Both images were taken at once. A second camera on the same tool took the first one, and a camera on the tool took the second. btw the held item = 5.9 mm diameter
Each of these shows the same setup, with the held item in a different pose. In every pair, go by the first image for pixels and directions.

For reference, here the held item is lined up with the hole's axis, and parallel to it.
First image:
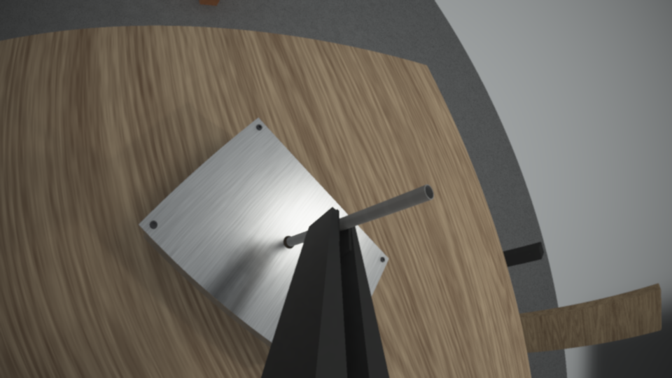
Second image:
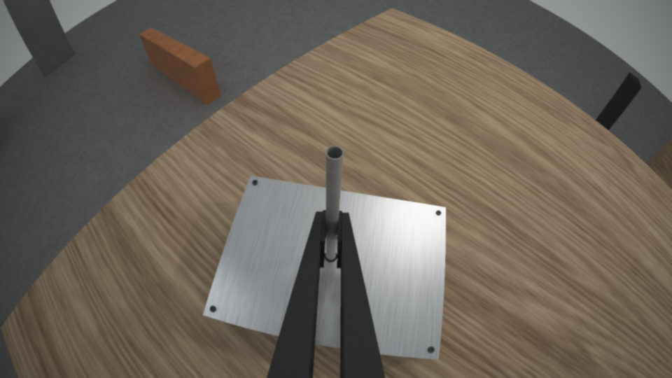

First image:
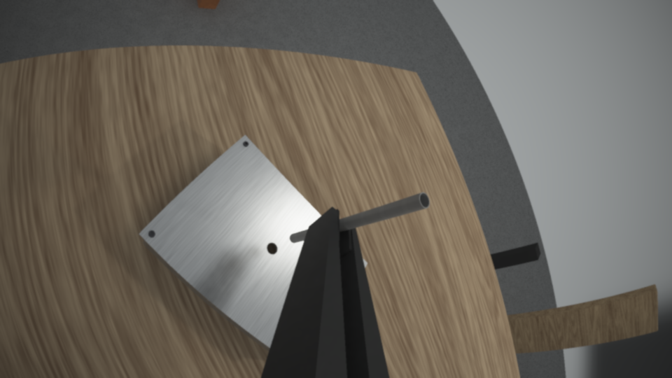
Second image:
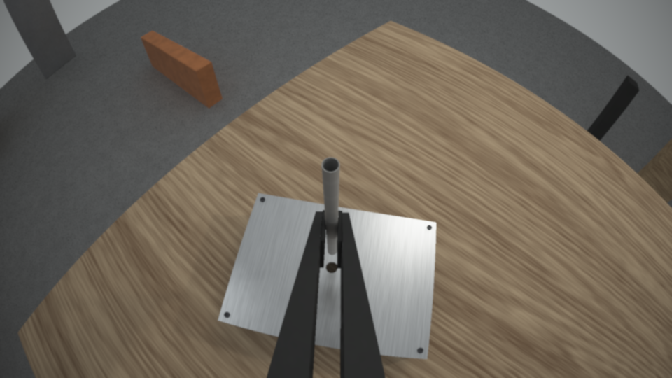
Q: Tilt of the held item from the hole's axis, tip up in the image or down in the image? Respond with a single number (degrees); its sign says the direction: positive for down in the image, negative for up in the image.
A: -2.0

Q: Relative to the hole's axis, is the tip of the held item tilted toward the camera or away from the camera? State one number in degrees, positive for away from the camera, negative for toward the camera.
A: 4.3

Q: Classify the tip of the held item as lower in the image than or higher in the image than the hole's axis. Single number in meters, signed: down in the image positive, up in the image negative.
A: -0.0017

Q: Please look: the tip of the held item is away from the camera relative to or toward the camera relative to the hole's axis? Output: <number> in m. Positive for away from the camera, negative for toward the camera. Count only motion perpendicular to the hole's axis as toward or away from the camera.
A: 0.0019
